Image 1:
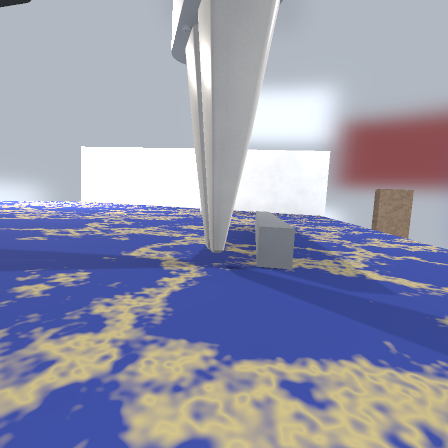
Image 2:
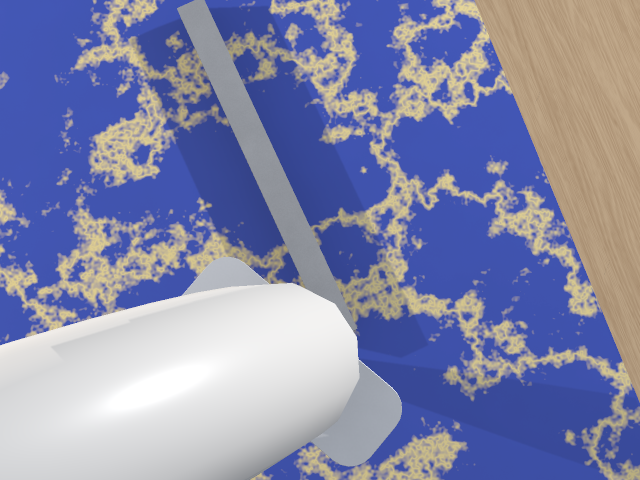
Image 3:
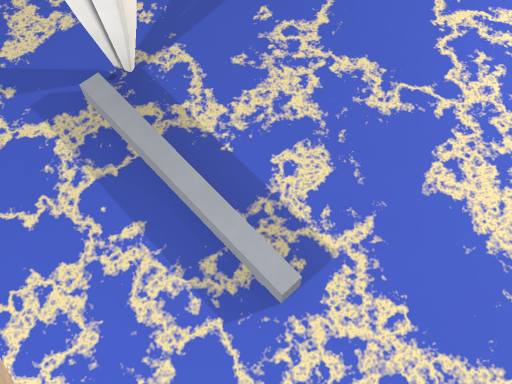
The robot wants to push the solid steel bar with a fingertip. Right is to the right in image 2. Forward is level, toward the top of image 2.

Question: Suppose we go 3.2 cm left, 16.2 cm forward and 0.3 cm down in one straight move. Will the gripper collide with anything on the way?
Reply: Yes.
